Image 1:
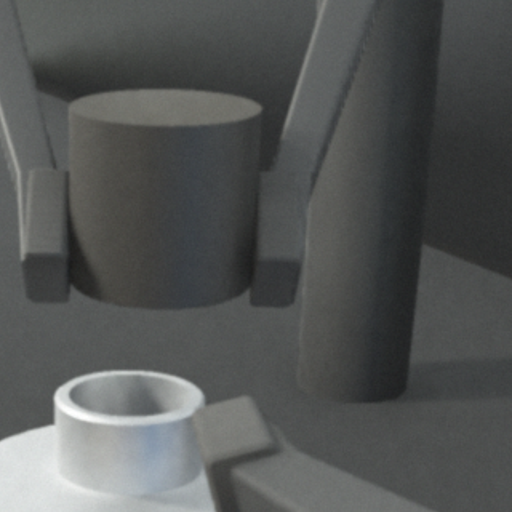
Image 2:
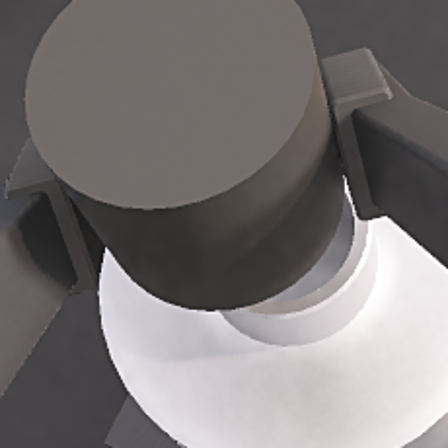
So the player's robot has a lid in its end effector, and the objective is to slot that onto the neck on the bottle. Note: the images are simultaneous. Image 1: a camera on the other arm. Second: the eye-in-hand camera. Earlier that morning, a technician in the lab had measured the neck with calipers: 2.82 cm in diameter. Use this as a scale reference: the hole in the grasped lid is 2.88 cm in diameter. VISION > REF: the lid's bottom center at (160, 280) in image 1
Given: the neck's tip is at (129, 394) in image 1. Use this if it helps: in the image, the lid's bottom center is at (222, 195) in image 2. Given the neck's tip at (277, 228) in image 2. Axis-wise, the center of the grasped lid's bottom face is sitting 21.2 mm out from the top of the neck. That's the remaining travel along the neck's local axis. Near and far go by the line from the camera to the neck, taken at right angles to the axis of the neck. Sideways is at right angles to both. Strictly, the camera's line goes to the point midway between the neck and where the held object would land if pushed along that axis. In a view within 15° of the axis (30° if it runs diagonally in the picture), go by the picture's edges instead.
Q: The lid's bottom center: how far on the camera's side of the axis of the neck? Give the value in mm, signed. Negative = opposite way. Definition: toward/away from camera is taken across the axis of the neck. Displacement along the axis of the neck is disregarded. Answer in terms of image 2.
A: +1.7
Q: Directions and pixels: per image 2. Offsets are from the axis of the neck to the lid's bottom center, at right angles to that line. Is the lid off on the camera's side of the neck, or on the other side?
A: the camera's side
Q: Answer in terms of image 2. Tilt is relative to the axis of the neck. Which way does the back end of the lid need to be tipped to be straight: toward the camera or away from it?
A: The back end needs to be tipped toward the camera.
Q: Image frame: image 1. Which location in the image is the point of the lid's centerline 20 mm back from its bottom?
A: (163, 170)
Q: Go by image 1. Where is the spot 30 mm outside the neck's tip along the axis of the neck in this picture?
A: (132, 235)
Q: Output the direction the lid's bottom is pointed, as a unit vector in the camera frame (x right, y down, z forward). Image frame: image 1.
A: [0.00, 0.89, 0.46]
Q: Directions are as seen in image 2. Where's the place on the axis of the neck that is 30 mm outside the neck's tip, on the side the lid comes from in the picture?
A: (243, 139)
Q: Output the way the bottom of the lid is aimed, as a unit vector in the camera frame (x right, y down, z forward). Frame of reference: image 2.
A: [0.21, 0.47, 0.86]
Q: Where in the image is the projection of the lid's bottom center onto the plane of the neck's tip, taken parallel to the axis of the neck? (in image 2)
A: (248, 252)
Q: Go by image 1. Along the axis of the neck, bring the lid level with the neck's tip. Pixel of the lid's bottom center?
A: (157, 390)
